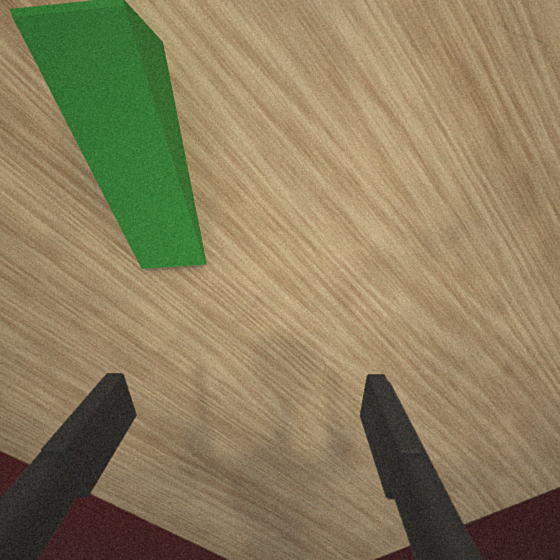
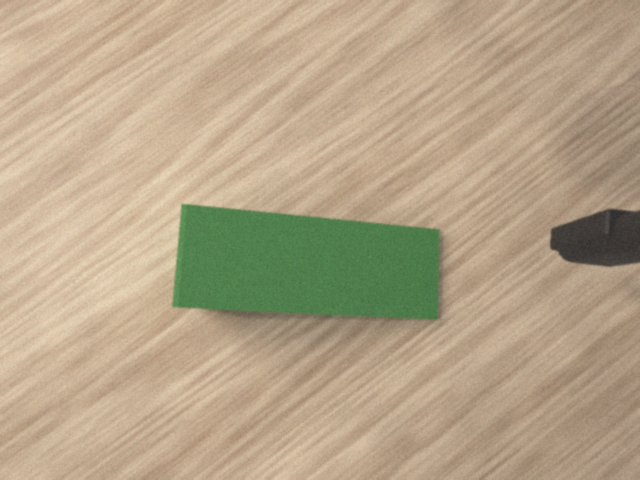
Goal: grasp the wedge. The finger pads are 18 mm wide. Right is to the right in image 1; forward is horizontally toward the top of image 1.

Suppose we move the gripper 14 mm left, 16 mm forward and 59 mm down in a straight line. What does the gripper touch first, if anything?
Nothing
